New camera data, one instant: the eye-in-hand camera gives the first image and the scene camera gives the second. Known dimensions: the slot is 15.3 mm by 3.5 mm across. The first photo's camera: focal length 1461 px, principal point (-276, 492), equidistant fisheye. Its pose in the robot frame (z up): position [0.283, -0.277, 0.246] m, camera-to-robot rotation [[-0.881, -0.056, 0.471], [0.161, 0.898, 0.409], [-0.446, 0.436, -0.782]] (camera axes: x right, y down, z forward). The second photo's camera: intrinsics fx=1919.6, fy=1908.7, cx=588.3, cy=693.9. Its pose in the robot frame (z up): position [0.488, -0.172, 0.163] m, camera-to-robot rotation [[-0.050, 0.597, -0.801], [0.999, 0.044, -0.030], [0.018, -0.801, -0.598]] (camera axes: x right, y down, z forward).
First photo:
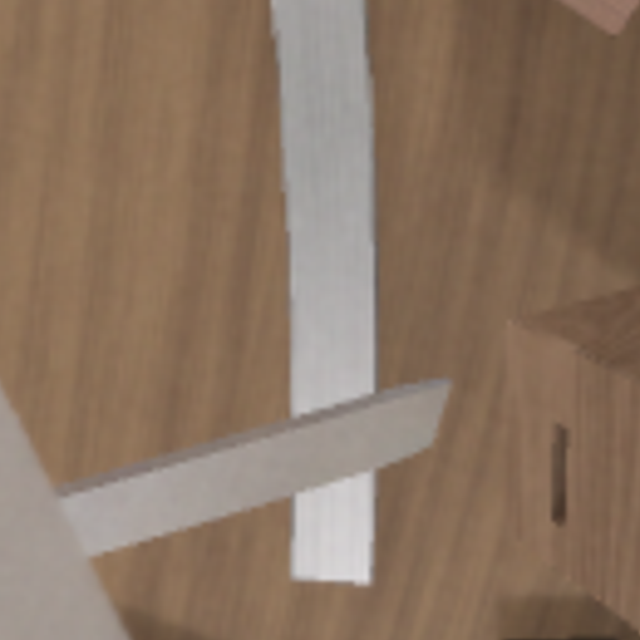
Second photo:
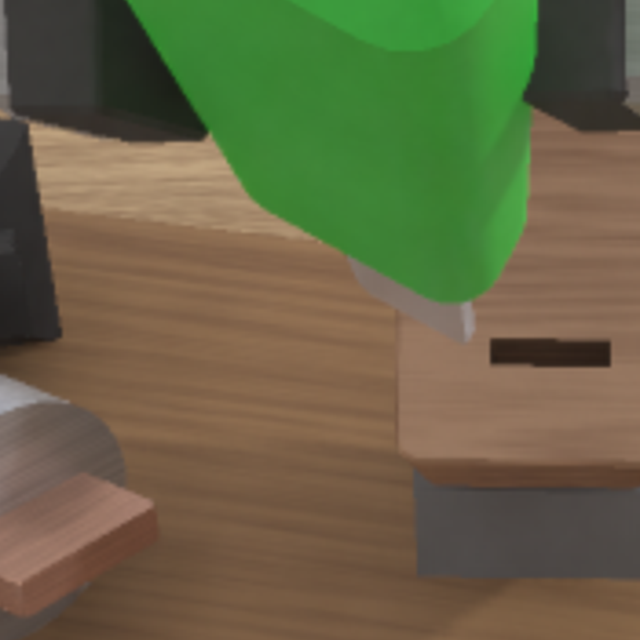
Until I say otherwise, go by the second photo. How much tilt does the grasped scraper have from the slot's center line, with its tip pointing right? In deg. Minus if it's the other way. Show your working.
Tip at (420, 317)
50 mm back along its center line: (395, 231)
If it were straight, that would be at (378, 230)
The difference has a component of 16.5 px right
At about 11.1 px/mm, that's 16.5 / 11.1 = 1.5 mm
Its rear end leans asin(1.5 / 50) = 2° that way, so its tip points left
Final answer: -2

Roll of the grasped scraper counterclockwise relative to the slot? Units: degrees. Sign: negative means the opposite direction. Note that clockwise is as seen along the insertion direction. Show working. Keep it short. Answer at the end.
Across its tip, its midline runs from (372, 291) to (467, 342)
Matched to the slot, that would run from (366, 316) to (473, 318)
So it's rolled about 28° clockwise
Final answer: -28

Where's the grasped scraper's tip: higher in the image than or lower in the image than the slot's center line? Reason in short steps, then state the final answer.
Tip at (420, 317), slot at (550, 352)
Gap along the axis ≈ 21.4 mm
Pushed straight in, it lands at (432, 343)
Its miss has a component of 9.2 px up in the image
Scale that way ≈ 7.85 px/mm
Offset = 9.2 / 7.85 = 1.2 mm
Final answer: Higher

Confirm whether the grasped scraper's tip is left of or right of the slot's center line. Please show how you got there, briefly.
Tip at (420, 317), slot at (550, 352)
Gap along the axis ≈ 21.4 mm
Pushed straight in, it lands at (432, 343)
Its miss has a component of 117.5 px left
Scale that way ≈ 7.85 px/mm
Offset = 117.5 / 7.85 = 15.0 mm
Final answer: Left
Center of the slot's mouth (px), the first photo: (559, 475)
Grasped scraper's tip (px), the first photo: (439, 412)
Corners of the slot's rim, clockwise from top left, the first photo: (553, 420), (567, 428), (564, 528), (550, 519)
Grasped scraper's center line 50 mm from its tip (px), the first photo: (93, 516)
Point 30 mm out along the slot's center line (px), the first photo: (384, 528)
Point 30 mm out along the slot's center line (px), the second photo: (548, 315)
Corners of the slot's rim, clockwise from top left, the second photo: (490, 338), (610, 339), (609, 367), (489, 365)
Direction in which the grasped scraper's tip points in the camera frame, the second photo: [-0.04, -0.04, 1.00]
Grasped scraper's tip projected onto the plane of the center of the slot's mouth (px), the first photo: (565, 377)

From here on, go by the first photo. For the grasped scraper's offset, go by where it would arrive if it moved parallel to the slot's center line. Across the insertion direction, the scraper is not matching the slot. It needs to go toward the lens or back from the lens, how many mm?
Back from the lens, 8.1 mm.

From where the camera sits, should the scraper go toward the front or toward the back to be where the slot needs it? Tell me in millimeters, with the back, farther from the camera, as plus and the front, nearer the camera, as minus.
+8.1 mm
